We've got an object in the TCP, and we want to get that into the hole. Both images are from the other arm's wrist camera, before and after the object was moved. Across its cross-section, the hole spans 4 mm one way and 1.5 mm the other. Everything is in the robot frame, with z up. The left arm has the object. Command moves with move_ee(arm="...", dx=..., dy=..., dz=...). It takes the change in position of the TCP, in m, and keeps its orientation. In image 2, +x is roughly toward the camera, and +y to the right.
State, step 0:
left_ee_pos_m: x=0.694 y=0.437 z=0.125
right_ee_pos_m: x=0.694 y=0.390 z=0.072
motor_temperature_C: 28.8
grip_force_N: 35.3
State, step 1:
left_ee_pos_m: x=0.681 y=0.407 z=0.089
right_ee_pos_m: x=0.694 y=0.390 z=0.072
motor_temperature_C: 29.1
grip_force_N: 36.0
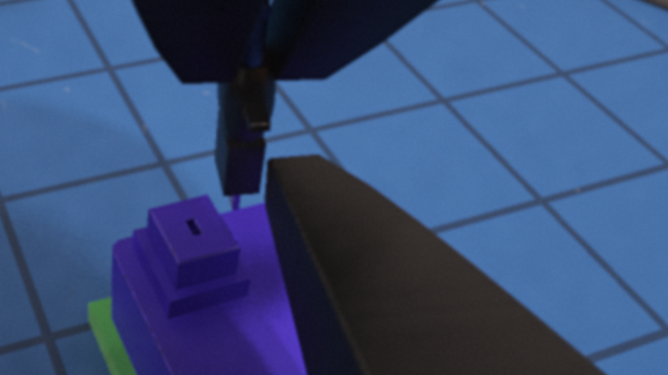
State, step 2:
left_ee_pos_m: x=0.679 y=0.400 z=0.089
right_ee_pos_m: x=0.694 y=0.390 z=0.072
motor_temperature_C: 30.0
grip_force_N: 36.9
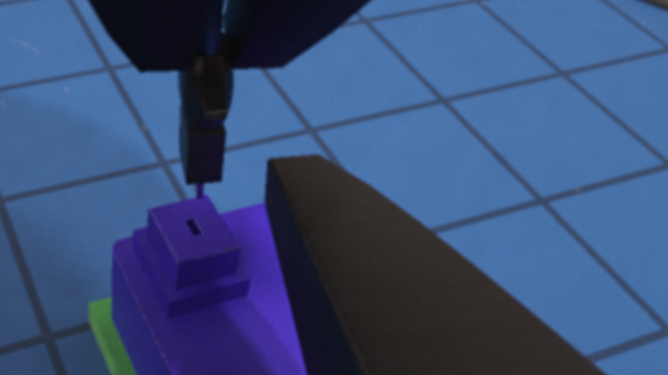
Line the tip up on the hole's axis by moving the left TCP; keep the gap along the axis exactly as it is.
move_ee(arm="left", dx=0.000, dy=0.000, dz=0.000)
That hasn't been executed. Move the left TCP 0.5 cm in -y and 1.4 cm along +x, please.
move_ee(arm="left", dx=0.014, dy=-0.005, dz=0.000)
